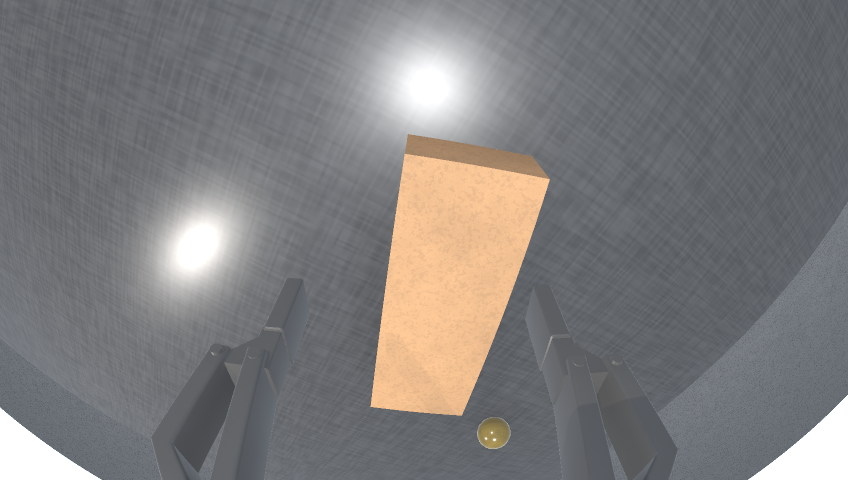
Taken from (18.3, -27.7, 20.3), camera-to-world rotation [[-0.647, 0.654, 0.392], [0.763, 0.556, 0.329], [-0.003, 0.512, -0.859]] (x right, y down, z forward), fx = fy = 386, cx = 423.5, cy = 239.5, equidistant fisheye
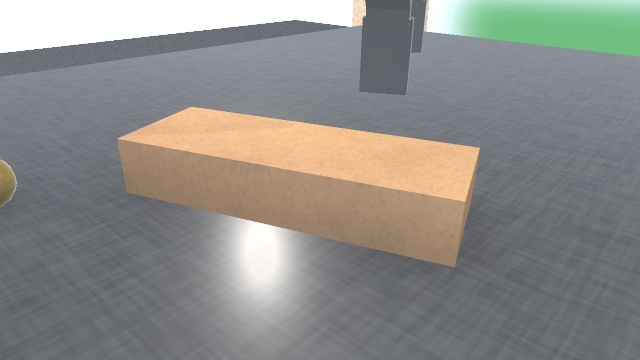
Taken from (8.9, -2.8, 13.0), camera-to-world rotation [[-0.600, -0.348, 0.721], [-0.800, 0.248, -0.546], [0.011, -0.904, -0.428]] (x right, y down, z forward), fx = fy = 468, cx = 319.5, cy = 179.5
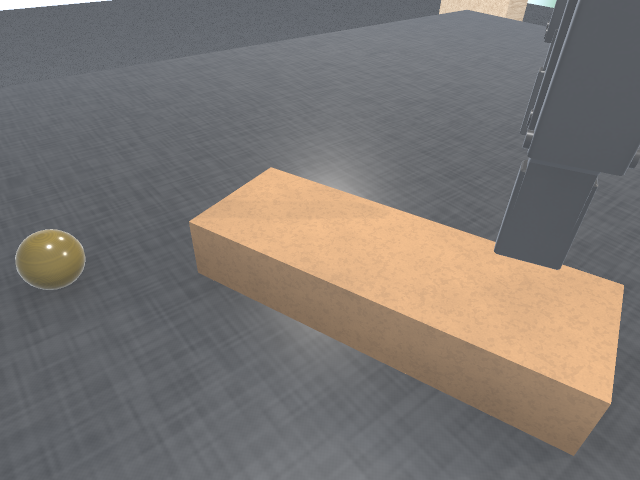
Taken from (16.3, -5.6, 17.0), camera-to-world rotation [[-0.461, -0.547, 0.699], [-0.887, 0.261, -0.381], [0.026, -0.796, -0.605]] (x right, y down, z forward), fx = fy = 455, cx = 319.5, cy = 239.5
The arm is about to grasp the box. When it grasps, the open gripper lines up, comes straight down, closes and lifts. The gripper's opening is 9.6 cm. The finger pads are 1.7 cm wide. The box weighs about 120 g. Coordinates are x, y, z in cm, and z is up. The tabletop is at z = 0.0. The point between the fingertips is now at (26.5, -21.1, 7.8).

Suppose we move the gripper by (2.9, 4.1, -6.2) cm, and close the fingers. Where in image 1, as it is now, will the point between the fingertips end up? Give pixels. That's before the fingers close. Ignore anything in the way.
(439, 297)

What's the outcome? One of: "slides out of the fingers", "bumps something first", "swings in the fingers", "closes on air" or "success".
success
